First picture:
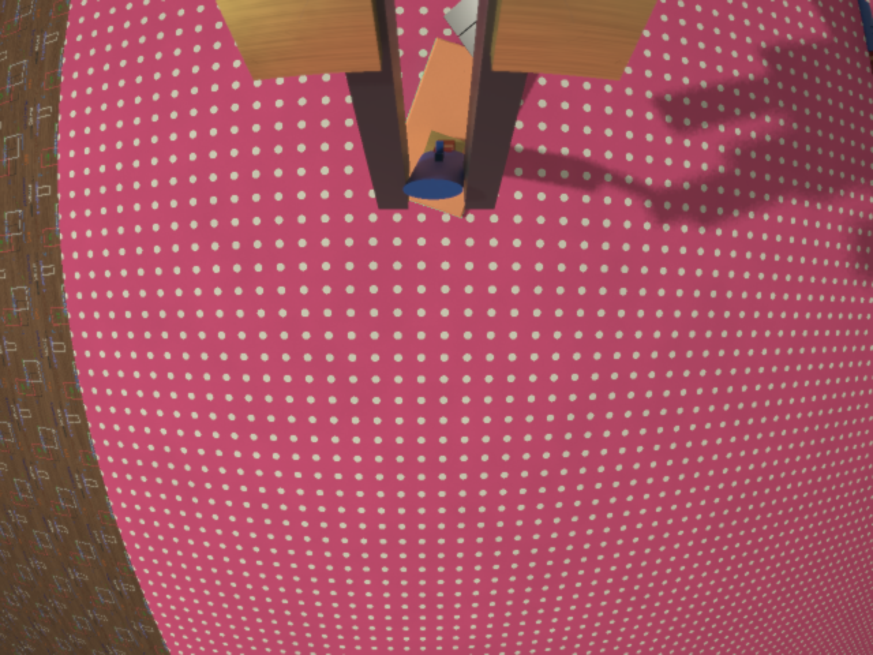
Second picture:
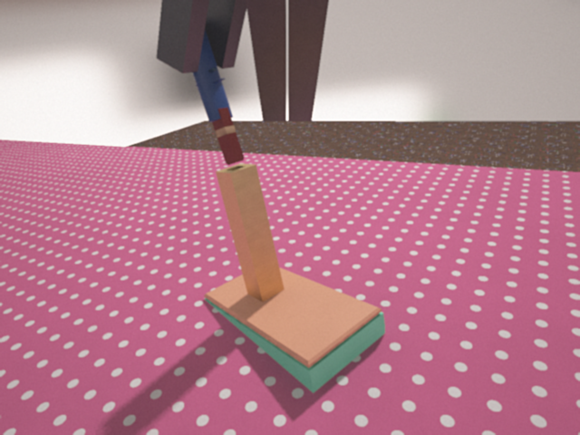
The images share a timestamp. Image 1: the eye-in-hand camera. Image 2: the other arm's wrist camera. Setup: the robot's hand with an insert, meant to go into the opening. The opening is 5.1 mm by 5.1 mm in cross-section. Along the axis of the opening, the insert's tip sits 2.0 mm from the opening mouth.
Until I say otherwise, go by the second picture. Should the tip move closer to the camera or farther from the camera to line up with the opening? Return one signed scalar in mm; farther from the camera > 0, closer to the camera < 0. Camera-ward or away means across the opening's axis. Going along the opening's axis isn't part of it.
2
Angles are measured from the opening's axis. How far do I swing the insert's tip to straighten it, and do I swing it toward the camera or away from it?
10°, away from the camera
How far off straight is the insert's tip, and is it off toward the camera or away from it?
10°, toward the camera
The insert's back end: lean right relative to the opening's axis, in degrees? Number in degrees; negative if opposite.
-5
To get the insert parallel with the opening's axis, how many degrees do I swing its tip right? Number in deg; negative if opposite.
-5
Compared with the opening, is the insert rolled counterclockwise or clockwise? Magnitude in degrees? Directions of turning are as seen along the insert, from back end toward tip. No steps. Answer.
counterclockwise, 20 deg
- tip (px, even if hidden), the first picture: [446, 147]
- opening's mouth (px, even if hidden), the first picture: [442, 152]
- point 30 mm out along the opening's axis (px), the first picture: [444, 154]
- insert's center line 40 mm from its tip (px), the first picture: [435, 182]
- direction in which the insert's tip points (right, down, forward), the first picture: [0.07, -0.51, 0.86]
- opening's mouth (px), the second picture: [235, 168]
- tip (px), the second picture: [235, 162]
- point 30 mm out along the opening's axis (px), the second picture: [212, 73]
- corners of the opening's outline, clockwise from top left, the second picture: [225, 169], [238, 165], [246, 166], [233, 170]
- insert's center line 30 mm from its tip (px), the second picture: [205, 70]
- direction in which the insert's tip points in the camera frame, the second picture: [0.30, 0.94, 0.16]
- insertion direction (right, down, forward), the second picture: [0.19, 0.93, 0.32]
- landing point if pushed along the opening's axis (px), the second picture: [237, 168]
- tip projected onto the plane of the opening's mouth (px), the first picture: [446, 147]
